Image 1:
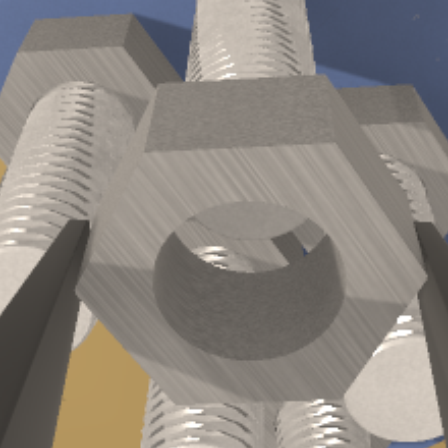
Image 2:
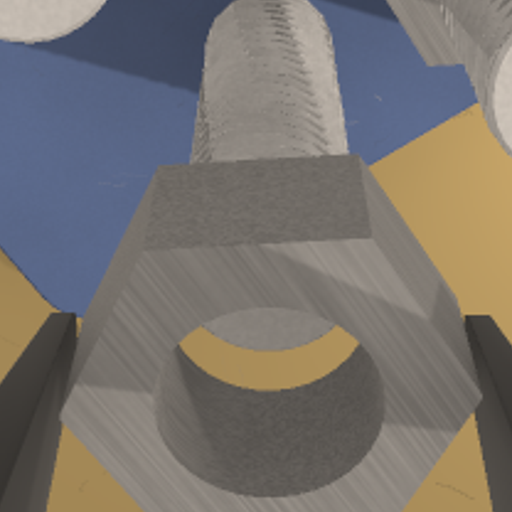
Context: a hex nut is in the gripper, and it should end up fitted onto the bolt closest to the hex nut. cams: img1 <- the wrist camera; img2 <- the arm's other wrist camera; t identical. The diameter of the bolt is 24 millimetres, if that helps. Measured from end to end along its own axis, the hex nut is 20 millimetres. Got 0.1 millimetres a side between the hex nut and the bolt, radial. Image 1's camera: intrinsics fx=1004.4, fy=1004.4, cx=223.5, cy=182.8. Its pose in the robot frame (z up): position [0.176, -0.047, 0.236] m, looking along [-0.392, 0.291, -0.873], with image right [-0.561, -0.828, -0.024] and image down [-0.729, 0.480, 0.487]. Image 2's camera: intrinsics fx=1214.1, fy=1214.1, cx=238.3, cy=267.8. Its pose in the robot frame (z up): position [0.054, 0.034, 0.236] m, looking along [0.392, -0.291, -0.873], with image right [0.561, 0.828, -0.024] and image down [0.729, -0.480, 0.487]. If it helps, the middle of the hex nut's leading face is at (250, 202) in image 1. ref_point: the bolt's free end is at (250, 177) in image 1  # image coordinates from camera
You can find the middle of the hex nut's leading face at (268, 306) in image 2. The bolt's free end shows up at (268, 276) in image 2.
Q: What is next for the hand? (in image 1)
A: It's lined up and straight, so guide it straight on.
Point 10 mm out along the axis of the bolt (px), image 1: (250, 212)
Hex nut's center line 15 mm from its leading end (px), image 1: (249, 260)
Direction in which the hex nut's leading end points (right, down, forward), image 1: [0.03, -0.49, 0.87]
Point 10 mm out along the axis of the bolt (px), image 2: (268, 318)
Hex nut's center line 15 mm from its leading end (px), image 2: (268, 377)
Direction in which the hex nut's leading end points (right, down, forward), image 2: [0.02, -0.49, 0.87]
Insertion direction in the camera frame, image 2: [0.02, -0.49, 0.87]
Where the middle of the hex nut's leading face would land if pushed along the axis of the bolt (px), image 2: (268, 276)
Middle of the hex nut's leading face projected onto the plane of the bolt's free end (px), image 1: (250, 177)
